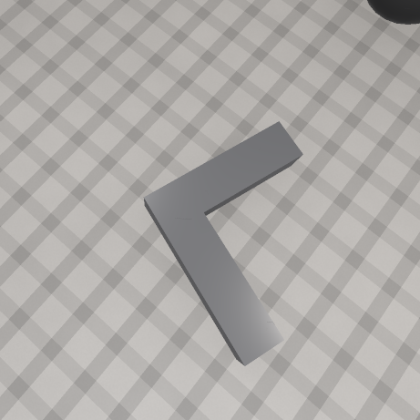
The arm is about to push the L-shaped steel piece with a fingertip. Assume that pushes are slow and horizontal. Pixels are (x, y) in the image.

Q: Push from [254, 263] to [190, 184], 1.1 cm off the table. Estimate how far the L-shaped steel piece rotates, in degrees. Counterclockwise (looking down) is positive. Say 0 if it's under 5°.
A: 0
